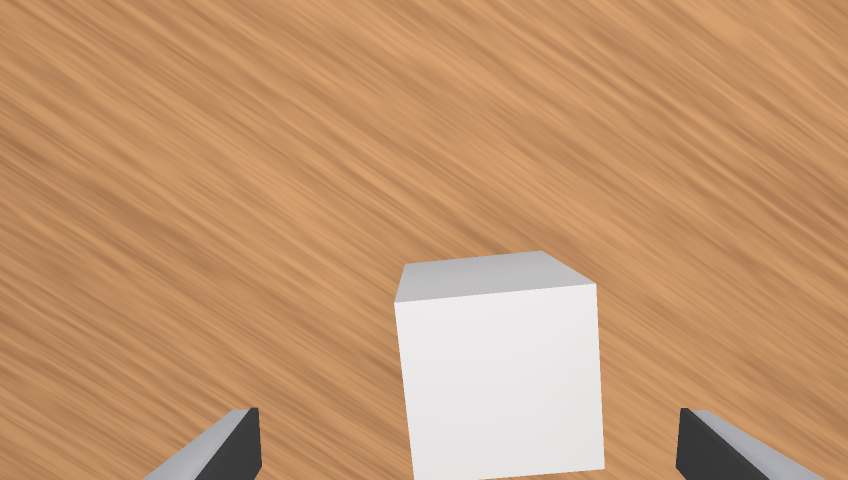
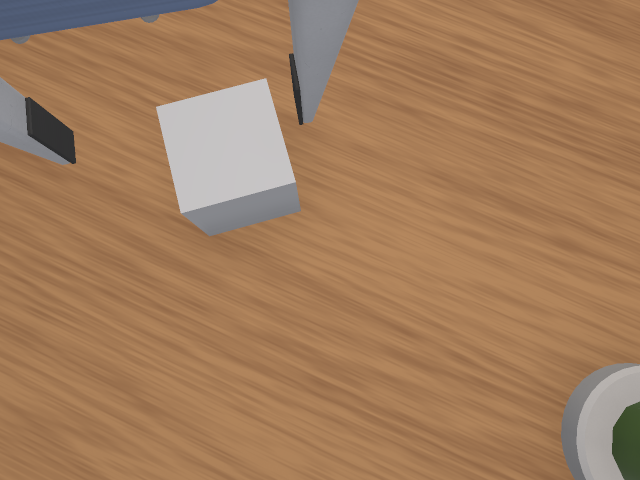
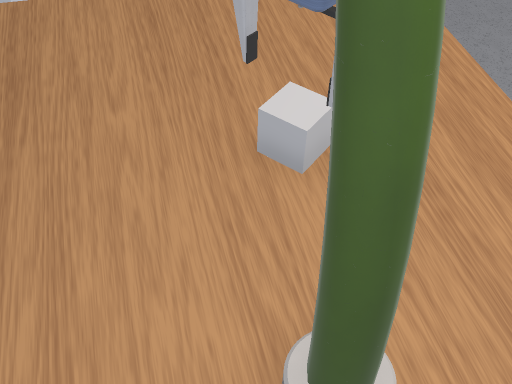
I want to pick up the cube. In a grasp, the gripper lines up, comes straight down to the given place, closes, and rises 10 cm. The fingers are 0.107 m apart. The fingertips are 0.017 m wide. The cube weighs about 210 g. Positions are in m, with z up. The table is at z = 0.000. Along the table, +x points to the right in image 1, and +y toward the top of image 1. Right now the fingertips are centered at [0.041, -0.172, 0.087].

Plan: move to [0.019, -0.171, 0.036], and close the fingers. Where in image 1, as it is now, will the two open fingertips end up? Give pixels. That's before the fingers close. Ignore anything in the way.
[255, 351] and [538, 351]

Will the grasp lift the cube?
No

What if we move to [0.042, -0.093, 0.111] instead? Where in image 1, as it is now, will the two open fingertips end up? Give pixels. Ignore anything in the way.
[187, 101] and [796, 97]

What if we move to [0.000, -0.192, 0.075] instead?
[141, 473] and [505, 474]
